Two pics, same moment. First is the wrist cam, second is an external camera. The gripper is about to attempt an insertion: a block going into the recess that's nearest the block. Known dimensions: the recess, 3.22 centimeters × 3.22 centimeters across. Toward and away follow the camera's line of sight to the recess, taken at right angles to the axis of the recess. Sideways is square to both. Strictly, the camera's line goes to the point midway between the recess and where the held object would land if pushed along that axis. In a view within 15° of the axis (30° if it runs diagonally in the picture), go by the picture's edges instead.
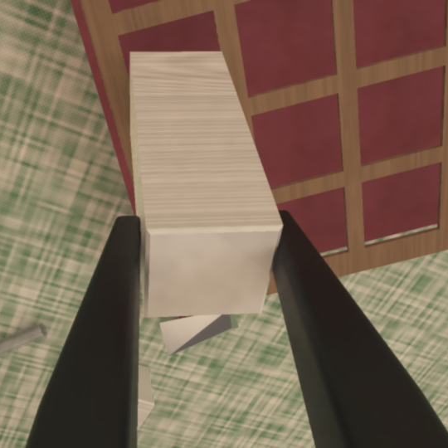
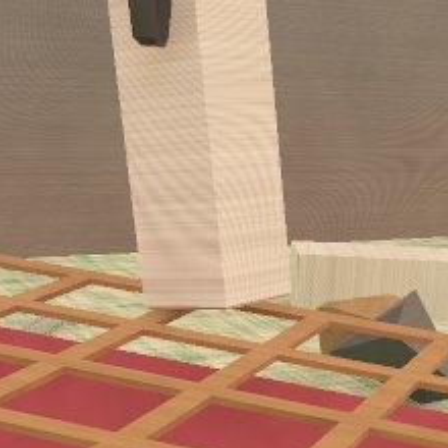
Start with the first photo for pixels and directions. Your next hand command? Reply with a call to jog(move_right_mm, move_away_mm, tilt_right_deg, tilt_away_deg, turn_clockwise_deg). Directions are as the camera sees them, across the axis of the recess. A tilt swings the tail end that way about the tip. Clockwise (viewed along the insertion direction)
jog(3.6, -5.1, 6, -10, -14)
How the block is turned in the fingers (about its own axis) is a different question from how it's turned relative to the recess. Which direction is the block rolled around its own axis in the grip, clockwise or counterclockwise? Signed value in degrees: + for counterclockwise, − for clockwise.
-4
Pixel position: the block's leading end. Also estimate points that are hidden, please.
(173, 91)
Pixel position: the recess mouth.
(175, 70)
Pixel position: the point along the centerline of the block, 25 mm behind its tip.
(181, 132)
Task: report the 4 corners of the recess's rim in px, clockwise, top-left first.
(117, 35), (213, 10), (229, 102), (141, 125)
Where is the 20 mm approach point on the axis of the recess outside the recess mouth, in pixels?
(184, 88)
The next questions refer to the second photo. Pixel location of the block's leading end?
(219, 302)
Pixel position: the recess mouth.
(233, 320)
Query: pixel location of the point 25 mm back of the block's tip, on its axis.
(210, 213)
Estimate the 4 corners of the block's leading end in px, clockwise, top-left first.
(149, 309), (213, 295), (287, 296), (226, 310)
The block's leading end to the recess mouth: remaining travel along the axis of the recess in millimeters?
4 mm
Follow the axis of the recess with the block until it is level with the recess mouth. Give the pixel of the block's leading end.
(218, 314)
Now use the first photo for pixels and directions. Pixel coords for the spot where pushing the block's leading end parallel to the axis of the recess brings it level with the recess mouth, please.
(172, 88)
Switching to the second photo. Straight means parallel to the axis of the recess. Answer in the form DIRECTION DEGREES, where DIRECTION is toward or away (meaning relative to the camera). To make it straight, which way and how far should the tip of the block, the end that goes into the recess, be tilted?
away 8
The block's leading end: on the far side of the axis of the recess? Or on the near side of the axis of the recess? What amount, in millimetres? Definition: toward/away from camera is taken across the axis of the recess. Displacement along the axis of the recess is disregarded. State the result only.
5 mm to the far side
